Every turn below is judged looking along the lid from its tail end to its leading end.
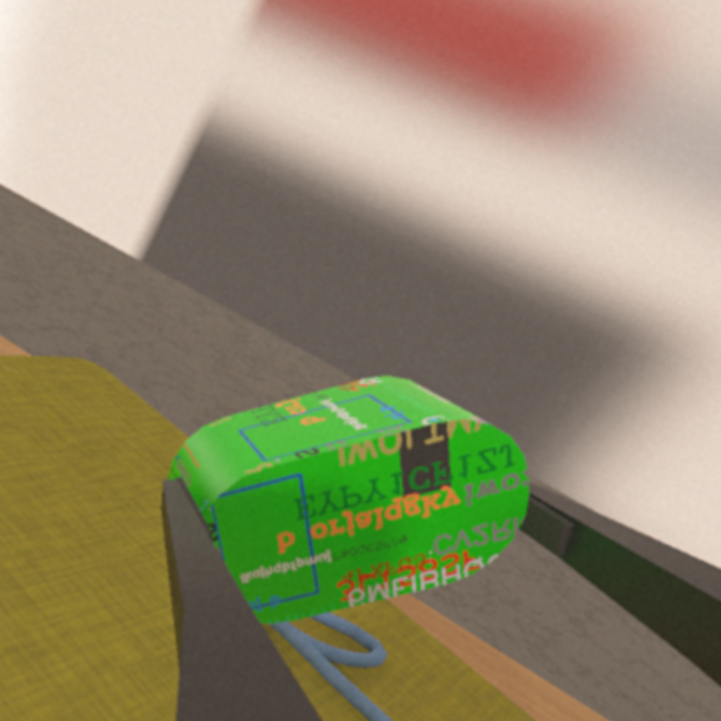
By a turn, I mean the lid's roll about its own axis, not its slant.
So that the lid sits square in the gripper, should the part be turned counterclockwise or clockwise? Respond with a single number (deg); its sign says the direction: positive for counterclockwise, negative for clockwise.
-15.1
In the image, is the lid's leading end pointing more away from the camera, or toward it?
away
